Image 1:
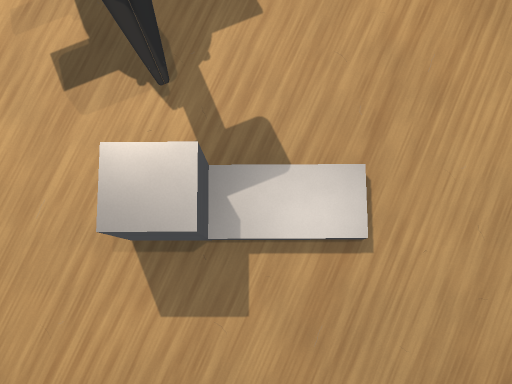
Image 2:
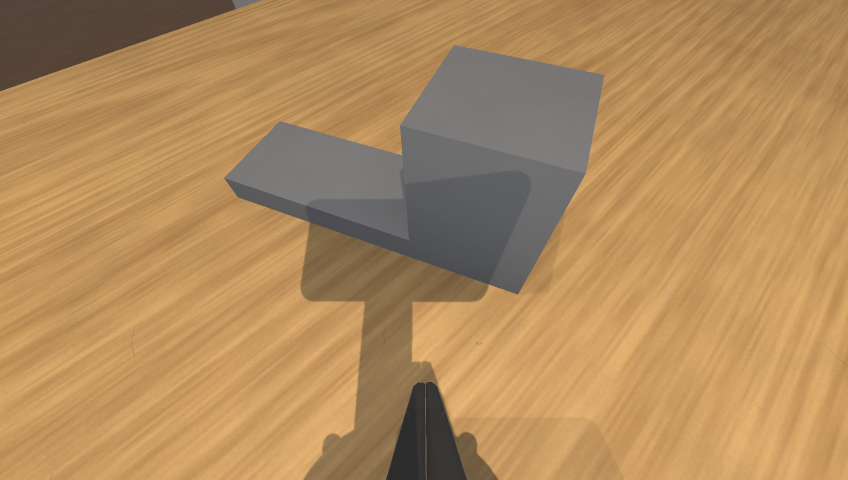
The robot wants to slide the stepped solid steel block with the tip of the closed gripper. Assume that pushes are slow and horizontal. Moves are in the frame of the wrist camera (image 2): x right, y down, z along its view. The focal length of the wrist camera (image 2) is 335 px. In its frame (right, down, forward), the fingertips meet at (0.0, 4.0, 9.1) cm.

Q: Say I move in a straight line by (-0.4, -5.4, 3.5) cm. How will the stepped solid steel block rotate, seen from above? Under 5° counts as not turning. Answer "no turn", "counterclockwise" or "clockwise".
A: clockwise
